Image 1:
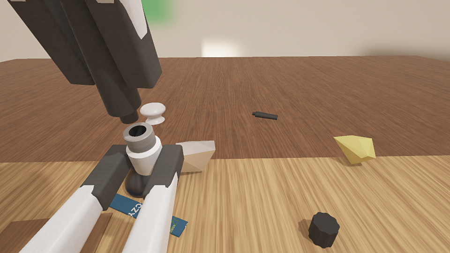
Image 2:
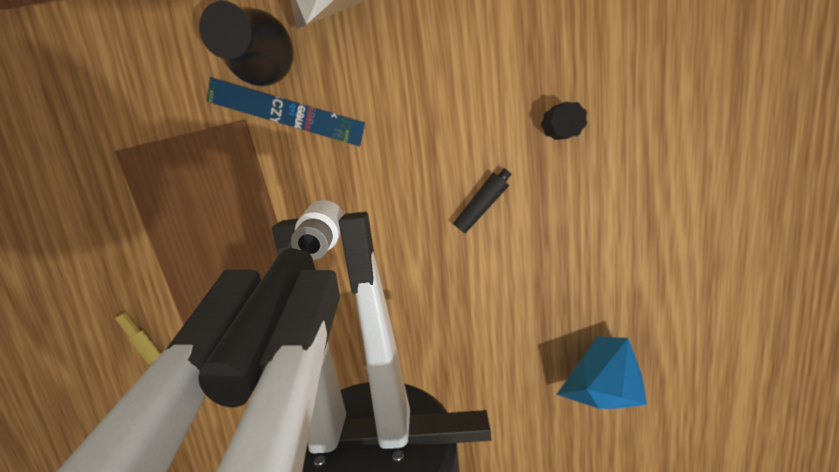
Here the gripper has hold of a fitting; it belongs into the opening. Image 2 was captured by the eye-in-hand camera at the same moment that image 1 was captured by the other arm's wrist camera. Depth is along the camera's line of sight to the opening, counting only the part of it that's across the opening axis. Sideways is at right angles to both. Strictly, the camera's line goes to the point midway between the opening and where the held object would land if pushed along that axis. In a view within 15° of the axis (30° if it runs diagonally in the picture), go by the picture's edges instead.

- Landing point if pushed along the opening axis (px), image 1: (136, 133)
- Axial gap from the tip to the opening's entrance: 8 mm
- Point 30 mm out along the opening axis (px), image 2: (275, 295)
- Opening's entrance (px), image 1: (137, 130)
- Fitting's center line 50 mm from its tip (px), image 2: (225, 384)

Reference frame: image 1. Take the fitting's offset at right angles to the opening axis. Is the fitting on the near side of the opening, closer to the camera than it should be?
Yes
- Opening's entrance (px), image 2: (309, 244)
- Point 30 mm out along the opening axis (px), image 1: (110, 64)
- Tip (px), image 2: (302, 259)
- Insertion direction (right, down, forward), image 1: [0.00, 0.75, 0.66]
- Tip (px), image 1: (130, 118)
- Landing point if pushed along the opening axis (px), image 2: (309, 248)
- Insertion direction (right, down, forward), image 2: [0.01, -0.42, 0.91]

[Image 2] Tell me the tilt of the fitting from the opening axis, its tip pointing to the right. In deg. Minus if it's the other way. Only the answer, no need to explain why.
0
